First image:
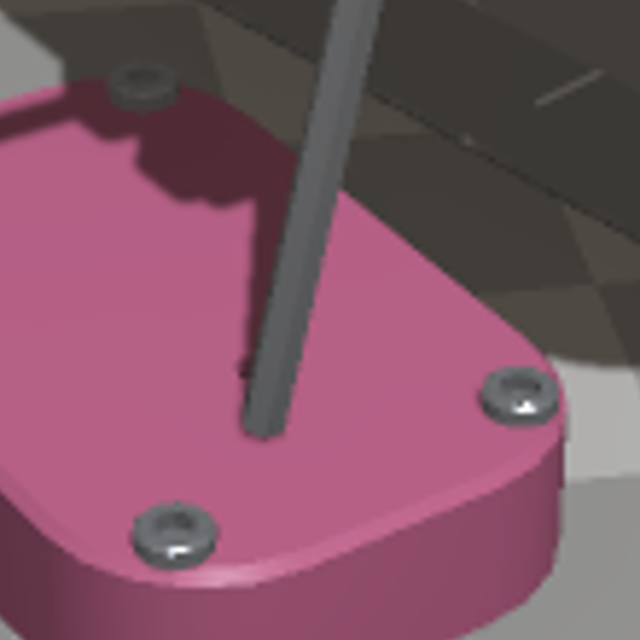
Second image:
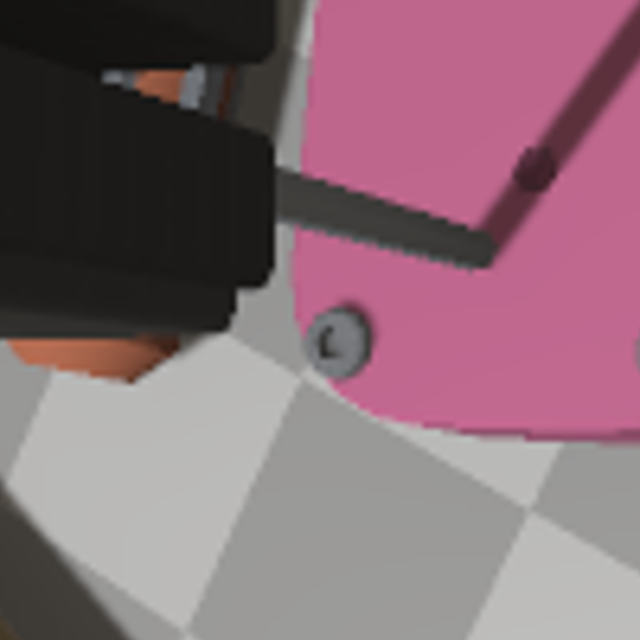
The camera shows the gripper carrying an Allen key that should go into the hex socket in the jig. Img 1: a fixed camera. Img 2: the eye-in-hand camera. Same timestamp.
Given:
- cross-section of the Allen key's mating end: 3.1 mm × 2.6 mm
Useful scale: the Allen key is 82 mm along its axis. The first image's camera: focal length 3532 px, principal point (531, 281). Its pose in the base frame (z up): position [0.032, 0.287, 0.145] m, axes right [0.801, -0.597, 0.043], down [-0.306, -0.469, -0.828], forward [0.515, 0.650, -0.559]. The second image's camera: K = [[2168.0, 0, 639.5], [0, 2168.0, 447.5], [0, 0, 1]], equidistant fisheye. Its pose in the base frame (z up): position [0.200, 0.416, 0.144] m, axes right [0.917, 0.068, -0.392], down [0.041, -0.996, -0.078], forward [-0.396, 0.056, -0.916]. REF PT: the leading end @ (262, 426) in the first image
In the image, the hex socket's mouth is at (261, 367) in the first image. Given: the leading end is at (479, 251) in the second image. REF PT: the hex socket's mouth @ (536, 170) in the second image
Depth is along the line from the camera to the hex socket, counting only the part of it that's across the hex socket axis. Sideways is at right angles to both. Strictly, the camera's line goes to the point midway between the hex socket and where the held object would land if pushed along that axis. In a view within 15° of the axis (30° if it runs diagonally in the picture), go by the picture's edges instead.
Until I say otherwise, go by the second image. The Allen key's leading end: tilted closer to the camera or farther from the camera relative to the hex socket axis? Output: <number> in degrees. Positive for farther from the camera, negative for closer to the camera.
11
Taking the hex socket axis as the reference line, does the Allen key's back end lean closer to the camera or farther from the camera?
closer
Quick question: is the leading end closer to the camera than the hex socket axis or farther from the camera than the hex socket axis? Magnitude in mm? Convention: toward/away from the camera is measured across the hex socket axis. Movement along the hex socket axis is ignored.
farther, 1.6 mm
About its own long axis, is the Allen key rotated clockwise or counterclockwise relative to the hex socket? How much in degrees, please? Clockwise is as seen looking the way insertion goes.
Hard to tell from this view: somewhere between 3° clockwise and 31° counterclockwise. A closer look or another angle would help.
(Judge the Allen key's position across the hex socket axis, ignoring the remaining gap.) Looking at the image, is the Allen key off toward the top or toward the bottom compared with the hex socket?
It's off toward the bottom of the image.
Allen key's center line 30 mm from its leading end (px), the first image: (354, 10)
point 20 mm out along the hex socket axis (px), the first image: (261, 102)
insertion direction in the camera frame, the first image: [-0.04, 0.83, 0.56]
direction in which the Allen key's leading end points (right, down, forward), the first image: [-0.22, 0.83, 0.51]
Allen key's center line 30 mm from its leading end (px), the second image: (316, 205)
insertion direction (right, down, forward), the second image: [0.39, 0.08, 0.92]
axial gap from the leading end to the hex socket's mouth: 0.4 mm
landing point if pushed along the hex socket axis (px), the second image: (481, 252)
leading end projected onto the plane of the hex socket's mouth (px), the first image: (262, 431)
